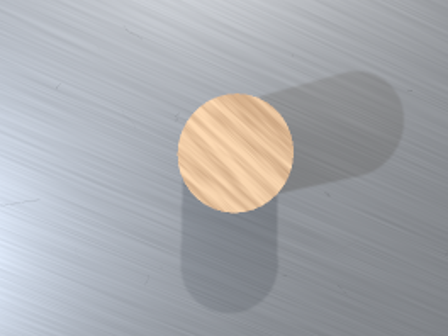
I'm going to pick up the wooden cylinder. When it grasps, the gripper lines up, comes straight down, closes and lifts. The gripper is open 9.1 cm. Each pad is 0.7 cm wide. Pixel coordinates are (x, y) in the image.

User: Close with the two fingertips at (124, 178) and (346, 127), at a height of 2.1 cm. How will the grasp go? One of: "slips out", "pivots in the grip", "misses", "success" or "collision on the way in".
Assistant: success
